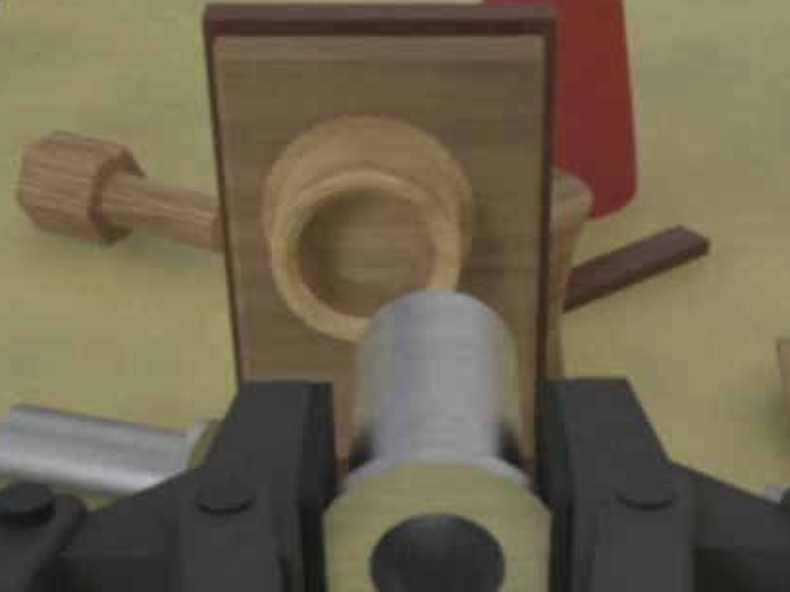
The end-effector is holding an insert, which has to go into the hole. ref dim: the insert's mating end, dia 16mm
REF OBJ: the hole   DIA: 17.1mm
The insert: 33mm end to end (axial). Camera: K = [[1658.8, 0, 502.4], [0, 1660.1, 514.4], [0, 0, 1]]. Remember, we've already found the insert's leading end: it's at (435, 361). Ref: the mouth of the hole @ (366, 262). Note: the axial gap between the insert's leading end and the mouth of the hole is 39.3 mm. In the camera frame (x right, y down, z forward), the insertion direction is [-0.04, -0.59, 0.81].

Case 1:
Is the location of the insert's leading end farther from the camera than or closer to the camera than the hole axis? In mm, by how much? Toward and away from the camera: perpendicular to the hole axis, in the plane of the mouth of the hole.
closer, 9.9 mm
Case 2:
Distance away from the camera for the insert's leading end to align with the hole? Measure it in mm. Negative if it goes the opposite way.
+9.9
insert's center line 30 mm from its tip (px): (437, 545)
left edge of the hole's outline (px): (295, 260)
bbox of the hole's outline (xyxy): [295, 198, 436, 323]
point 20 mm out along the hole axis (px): (361, 346)
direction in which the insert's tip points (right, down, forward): [-0.04, -0.59, 0.81]
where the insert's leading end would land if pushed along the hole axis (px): (433, 189)
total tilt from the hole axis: 0 degrees
